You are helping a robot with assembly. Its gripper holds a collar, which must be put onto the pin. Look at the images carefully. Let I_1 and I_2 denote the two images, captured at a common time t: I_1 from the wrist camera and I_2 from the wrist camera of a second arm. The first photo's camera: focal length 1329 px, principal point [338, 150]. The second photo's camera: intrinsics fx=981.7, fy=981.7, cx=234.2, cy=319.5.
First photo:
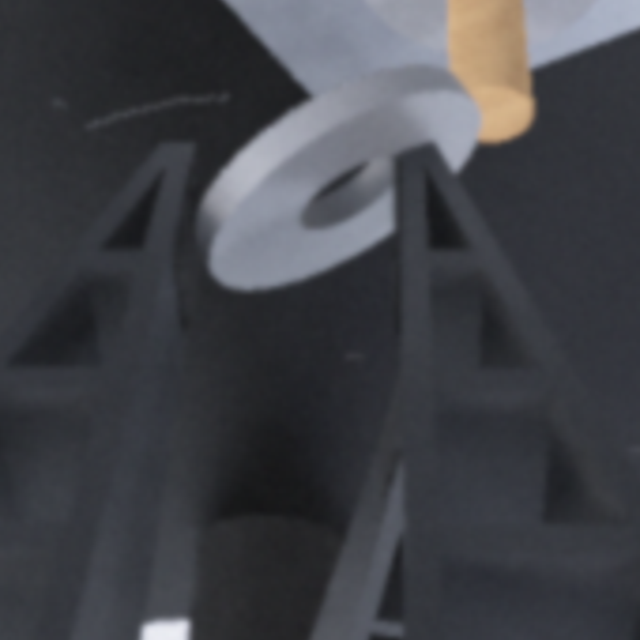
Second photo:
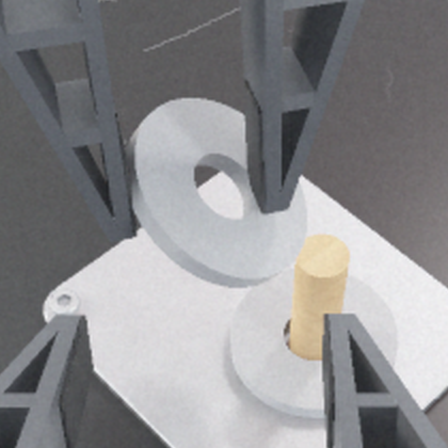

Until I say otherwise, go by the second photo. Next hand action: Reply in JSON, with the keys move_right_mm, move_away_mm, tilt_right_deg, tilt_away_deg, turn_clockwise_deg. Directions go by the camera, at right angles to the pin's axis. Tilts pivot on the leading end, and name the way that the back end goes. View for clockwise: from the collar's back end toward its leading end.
{"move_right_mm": 20.3, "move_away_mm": -1.2, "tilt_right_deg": -34, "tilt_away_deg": 4, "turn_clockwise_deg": 0}
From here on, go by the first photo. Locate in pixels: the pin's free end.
[491, 114]
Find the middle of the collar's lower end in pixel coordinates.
[331, 167]
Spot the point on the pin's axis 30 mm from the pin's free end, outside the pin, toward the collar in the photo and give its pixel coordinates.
[502, 316]
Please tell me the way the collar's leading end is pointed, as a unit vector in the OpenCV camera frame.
[-0.50, -0.76, 0.41]
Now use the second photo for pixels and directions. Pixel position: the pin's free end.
[322, 255]
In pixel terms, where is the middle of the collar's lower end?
[213, 197]
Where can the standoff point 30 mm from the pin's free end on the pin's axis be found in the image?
[335, 144]
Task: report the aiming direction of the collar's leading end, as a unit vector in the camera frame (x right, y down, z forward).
[-0.55, 0.39, 0.74]
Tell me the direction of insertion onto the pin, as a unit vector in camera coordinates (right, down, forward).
[0.01, 0.55, 0.84]
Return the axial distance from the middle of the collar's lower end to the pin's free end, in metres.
0.014
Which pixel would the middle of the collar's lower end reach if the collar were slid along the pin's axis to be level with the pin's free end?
[215, 246]
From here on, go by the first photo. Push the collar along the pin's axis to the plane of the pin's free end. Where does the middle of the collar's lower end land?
[335, 77]
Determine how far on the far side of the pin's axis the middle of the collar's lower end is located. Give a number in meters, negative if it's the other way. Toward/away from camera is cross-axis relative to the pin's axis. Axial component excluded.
-0.007
